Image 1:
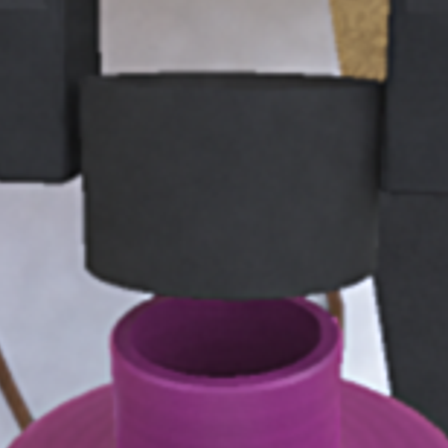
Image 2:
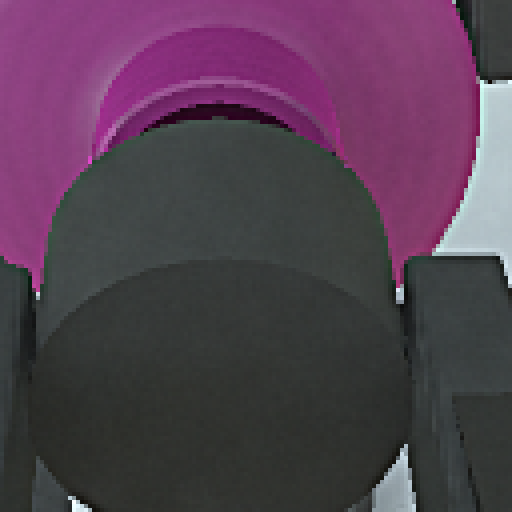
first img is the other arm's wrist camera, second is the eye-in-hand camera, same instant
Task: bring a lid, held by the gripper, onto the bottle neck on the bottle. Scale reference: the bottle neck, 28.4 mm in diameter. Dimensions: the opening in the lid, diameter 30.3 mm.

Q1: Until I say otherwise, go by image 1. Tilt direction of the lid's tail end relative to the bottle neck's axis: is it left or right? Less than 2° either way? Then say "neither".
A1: neither
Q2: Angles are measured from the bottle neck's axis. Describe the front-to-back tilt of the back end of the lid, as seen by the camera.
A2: Leaning away from the camera
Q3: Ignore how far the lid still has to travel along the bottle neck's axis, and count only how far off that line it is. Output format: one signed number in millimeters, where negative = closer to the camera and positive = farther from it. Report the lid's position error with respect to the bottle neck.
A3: 3
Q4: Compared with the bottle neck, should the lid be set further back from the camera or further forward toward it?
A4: Further forward
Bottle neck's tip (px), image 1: (225, 330)
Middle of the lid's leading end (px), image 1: (230, 265)
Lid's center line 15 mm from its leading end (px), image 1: (231, 138)
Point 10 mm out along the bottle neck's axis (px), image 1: (224, 254)
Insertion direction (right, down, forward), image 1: [0.01, 0.89, 0.46]
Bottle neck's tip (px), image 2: (218, 204)
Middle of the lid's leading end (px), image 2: (217, 260)
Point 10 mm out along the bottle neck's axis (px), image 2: (219, 247)
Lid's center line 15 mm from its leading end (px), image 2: (219, 360)
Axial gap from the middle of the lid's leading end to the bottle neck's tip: 7 mm
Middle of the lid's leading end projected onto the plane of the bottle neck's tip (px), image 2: (216, 227)
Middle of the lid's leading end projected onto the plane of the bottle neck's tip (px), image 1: (231, 320)
